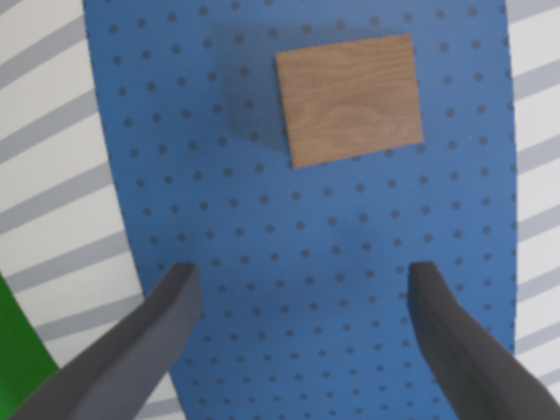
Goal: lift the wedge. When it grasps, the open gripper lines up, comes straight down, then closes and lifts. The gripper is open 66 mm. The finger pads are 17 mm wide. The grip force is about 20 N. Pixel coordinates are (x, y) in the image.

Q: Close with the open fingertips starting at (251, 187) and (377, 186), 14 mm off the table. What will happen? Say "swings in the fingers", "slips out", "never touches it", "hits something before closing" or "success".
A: never touches it
